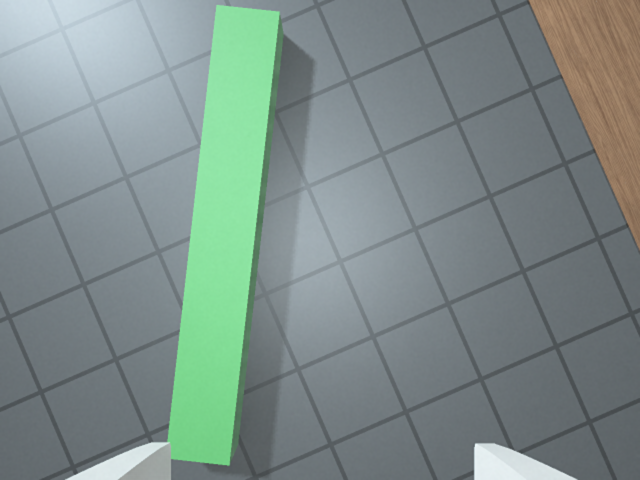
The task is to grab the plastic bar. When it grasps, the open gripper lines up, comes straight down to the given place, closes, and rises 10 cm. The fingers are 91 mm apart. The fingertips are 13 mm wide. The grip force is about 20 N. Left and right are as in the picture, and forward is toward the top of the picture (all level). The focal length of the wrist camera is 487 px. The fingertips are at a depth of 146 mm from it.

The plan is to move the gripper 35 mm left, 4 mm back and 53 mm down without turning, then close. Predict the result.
It's held firmly, and lifts cleanly.

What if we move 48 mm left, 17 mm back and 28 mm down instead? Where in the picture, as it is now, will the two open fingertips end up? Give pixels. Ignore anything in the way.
[60, 476] and [314, 477]

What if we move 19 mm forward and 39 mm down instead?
[203, 367] and [442, 367]

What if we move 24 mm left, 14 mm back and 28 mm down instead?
[126, 467] and [381, 468]

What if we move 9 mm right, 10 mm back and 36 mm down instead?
[224, 446] and [467, 447]
